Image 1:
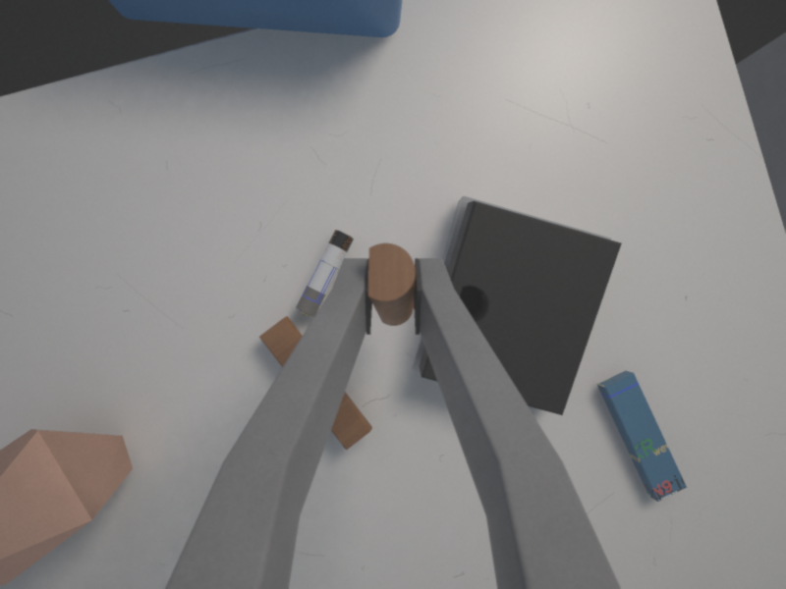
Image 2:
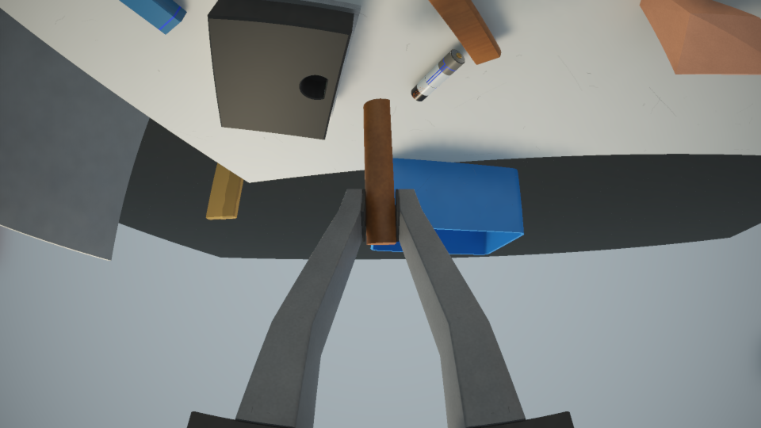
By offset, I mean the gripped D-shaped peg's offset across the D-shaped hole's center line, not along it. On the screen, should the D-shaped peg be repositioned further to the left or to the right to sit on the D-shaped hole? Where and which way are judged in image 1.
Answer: It should be repositioned further to the right.

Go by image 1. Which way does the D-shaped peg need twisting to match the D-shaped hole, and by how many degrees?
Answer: Clockwise, 16°

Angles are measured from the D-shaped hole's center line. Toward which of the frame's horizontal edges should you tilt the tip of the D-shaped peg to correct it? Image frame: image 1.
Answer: Toward the top edge

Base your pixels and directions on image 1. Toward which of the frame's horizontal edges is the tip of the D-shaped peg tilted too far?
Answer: Toward the bottom edge

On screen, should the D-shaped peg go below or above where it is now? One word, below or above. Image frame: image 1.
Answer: below

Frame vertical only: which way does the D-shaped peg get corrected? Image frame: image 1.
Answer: Toward the bottom

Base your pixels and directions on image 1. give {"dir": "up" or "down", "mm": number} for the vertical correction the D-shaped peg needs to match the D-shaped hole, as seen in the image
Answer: {"dir": "down", "mm": 1.8}

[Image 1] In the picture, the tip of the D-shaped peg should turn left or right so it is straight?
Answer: left

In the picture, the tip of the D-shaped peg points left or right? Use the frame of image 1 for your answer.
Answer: right
